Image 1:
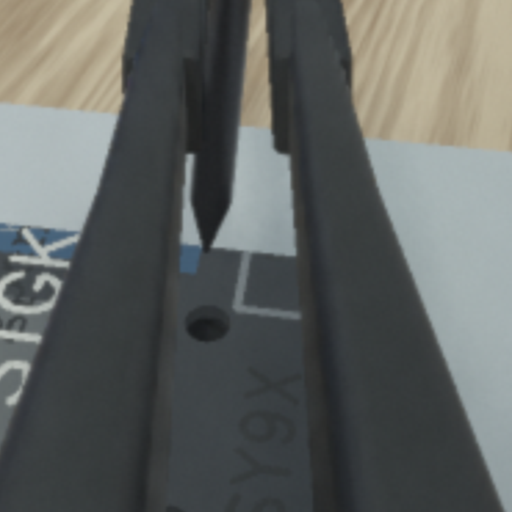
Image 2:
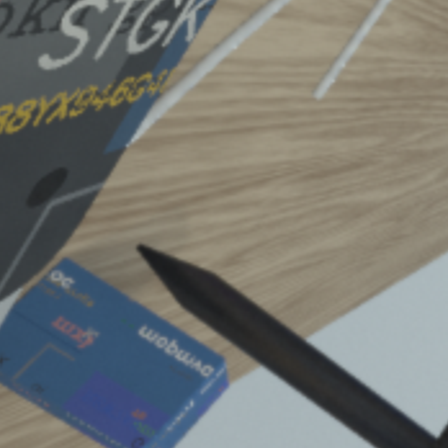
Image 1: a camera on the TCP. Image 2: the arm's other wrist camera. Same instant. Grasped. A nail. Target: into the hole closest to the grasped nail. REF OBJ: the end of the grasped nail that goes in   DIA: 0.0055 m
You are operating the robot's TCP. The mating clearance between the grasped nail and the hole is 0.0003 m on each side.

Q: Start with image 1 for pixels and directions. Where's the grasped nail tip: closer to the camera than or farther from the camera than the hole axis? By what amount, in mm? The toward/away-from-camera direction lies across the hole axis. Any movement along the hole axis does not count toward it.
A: 0.0 mm
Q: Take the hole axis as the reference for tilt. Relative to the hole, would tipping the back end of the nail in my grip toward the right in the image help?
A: No
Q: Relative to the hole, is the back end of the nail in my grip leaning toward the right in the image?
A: Yes
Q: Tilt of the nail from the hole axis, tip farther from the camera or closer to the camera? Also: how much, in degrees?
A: 0 deg
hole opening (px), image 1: [207, 323]
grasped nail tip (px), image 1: [206, 250]
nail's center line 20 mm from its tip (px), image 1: [218, 118]
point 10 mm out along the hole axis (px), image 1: [206, 261]
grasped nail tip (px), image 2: [138, 245]
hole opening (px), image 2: [47, 187]
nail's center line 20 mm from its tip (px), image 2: [279, 349]
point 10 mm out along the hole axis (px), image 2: [124, 237]
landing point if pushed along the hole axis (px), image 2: [47, 187]
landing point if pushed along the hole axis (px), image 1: [207, 323]
